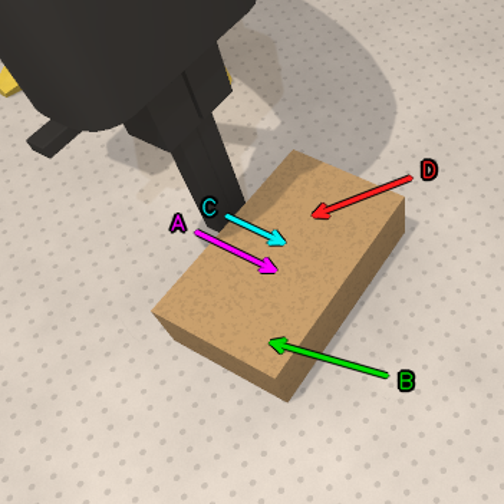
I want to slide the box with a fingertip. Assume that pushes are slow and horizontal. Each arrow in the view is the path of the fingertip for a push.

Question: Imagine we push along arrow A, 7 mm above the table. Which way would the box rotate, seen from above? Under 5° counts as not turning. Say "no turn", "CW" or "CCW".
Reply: no turn
